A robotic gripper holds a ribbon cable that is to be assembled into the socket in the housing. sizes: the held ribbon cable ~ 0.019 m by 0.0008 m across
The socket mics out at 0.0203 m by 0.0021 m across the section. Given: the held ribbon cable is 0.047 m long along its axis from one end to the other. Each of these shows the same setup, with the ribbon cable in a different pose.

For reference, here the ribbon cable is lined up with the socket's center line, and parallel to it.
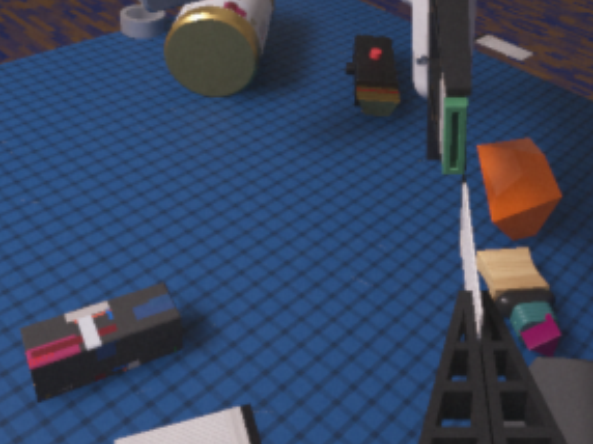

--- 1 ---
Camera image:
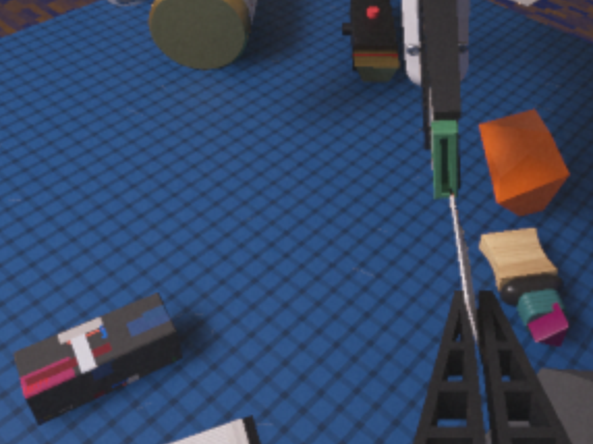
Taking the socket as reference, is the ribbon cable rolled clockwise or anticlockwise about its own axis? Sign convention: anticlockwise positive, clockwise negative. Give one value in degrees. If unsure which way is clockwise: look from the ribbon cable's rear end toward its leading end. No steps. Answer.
11

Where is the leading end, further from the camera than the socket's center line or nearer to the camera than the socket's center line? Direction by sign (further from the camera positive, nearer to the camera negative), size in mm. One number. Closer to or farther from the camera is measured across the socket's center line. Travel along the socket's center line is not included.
7.1

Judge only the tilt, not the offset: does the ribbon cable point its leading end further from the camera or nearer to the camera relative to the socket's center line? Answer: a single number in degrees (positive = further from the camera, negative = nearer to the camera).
16

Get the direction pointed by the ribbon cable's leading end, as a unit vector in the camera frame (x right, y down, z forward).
[0.01, -0.40, 0.92]

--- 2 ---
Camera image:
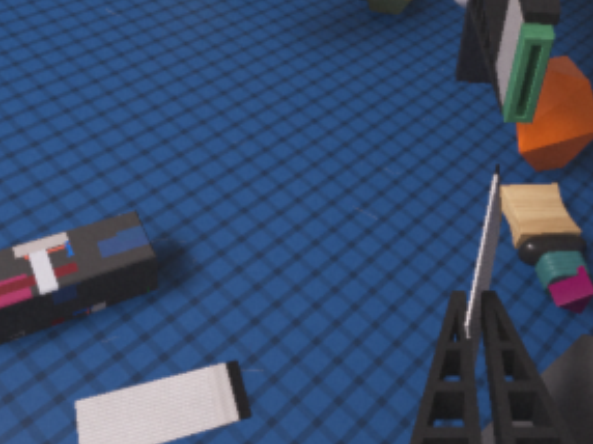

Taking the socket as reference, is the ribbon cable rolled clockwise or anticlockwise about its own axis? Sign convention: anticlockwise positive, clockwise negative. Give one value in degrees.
12

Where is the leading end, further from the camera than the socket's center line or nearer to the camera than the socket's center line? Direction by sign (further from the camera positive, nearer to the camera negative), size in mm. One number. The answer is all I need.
32.7

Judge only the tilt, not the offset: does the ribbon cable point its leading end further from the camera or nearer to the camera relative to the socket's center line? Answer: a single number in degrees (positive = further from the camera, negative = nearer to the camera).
3

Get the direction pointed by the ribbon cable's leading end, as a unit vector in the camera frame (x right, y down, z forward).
[0.25, -0.64, 0.73]

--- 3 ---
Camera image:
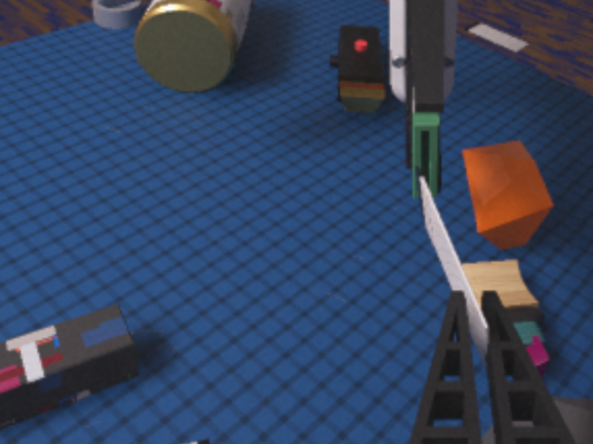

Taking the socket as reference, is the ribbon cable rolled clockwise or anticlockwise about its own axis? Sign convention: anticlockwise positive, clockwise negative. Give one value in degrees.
7

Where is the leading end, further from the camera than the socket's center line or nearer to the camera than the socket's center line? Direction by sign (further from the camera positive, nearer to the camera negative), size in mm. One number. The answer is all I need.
2.9

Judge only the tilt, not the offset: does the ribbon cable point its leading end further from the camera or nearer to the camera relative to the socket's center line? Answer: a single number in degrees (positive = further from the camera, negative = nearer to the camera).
-8

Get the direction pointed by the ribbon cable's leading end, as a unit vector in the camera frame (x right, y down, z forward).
[-0.26, -0.63, 0.73]

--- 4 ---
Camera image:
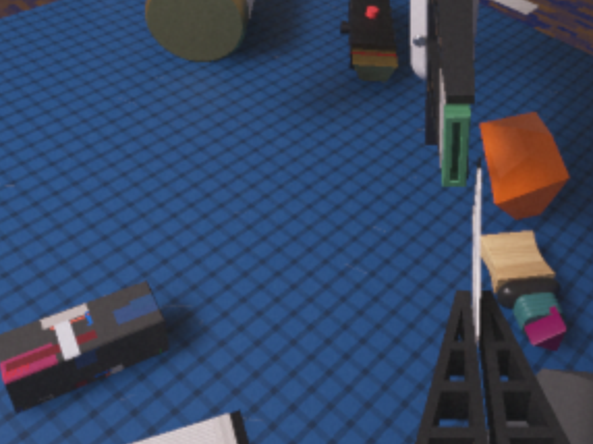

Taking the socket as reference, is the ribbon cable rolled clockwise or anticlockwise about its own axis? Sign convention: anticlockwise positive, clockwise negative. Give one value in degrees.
0

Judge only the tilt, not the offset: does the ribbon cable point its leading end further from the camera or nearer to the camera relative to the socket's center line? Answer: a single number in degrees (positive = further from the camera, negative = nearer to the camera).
-7

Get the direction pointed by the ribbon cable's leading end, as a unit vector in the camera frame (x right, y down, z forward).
[0.10, -0.72, 0.69]

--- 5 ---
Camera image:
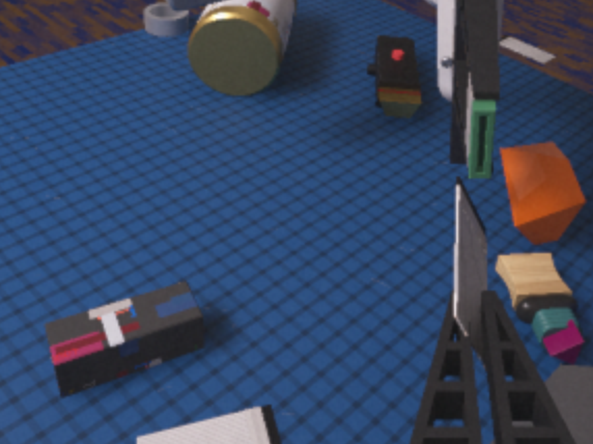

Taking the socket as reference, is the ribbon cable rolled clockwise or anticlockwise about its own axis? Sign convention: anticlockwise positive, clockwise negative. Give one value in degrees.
24

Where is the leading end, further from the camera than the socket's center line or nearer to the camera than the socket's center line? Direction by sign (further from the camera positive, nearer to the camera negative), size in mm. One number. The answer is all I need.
-0.8

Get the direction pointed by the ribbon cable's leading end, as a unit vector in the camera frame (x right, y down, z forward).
[0.10, -0.53, 0.84]

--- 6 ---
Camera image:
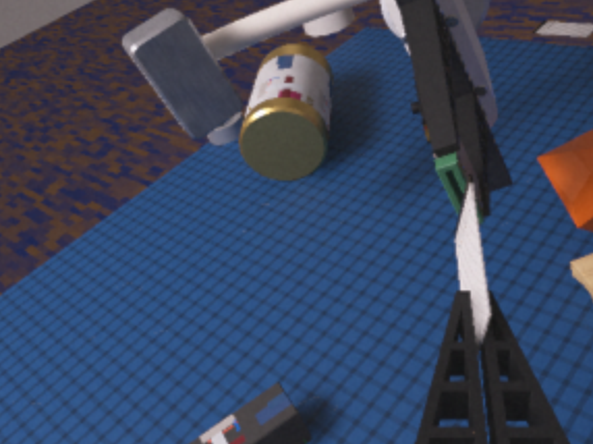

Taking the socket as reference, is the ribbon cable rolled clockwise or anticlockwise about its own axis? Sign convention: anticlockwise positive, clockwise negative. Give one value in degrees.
-31

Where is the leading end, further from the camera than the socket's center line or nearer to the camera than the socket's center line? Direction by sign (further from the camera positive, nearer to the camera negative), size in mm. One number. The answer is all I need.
-14.7

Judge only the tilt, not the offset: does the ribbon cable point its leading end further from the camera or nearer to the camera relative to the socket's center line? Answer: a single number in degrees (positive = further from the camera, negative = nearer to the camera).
0

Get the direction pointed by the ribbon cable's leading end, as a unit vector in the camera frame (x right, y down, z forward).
[0.02, -0.53, 0.85]

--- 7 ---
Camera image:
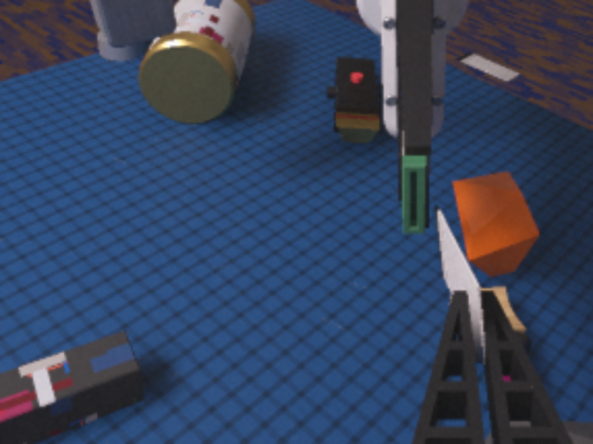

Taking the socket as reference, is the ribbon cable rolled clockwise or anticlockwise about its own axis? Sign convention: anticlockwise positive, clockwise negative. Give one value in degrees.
5

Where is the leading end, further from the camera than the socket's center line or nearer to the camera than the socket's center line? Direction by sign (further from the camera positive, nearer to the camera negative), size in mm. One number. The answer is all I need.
1.4

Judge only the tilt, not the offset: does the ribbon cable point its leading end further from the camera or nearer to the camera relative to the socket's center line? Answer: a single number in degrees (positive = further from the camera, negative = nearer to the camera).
18

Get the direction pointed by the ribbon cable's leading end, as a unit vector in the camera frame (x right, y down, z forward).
[-0.11, -0.23, 0.97]
